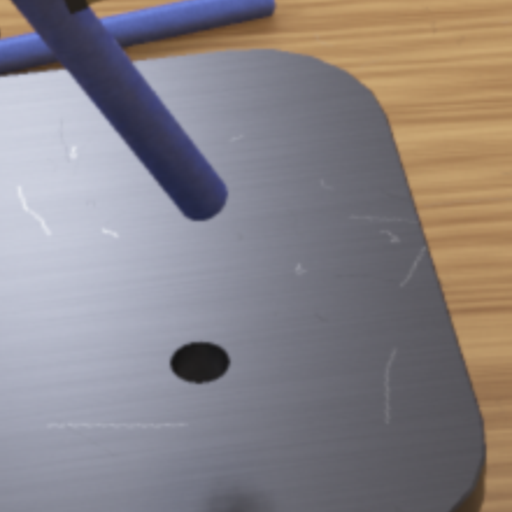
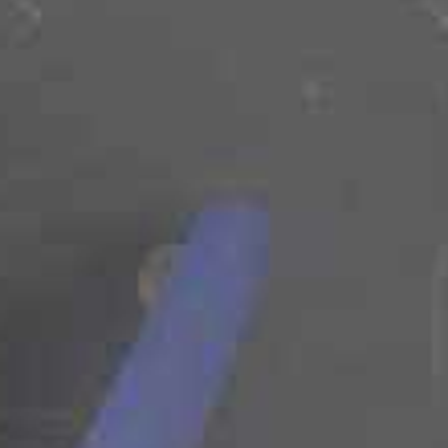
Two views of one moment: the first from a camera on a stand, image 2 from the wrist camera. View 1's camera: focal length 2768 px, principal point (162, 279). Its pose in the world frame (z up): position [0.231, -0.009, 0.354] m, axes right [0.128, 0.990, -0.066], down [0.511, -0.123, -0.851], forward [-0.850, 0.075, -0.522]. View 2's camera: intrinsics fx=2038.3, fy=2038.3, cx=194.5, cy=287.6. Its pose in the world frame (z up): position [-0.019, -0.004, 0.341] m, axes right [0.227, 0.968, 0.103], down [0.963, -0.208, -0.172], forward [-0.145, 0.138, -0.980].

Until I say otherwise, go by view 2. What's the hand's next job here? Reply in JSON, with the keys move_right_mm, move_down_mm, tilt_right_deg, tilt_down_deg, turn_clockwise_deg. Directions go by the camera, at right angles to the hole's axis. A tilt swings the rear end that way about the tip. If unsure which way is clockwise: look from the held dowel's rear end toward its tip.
{"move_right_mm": -1.0, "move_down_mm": 3.8, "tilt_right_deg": 18, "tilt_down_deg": -20, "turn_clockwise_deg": 0}
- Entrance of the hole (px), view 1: (200, 362)
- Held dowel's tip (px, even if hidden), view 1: (205, 200)
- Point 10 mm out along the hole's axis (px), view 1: (197, 301)
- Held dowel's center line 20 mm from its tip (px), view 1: (140, 118)
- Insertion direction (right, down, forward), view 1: [0.04, 0.73, 0.68]
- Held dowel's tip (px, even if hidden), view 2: (235, 238)
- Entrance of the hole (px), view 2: (180, 284)
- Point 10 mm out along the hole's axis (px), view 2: (197, 287)
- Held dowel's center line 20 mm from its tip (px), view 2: (187, 343)
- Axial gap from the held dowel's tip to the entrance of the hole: 22.4 mm
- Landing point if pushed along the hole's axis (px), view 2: (192, 239)
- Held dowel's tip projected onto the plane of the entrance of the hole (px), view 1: (210, 340)
